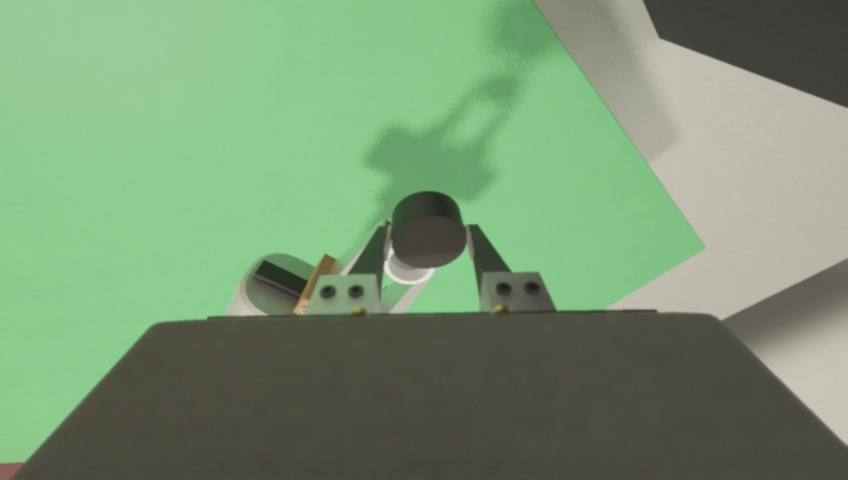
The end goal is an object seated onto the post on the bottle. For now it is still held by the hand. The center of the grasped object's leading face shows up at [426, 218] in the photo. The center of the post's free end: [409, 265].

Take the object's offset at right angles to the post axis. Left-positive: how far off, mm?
-7 mm

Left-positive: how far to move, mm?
7 mm

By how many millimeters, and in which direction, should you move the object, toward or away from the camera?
30 mm away from the camera

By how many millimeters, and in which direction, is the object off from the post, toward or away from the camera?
30 mm toward the camera

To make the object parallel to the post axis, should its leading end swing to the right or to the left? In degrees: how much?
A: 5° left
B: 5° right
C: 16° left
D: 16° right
B

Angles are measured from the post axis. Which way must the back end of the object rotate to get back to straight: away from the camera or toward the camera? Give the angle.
Toward the camera, 11°

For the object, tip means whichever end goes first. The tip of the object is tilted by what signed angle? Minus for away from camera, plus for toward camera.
+11°
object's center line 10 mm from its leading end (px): [428, 234]
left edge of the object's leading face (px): [391, 219]
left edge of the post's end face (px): [384, 264]
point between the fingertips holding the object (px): [428, 228]
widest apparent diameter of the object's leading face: 69 px
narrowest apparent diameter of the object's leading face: 52 px
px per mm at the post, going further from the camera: 1.5
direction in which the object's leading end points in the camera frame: [-0.08, -0.71, 0.71]
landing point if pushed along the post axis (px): [426, 214]
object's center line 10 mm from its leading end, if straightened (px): [426, 230]
